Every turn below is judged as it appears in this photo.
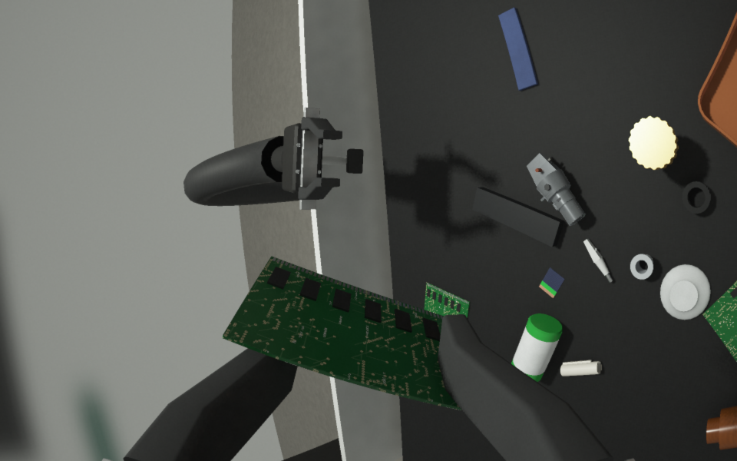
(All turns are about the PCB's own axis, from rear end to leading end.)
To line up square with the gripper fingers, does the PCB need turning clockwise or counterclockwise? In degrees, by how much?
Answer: counterclockwise, 21 degrees
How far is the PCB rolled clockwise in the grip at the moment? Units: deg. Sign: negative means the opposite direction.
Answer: +21
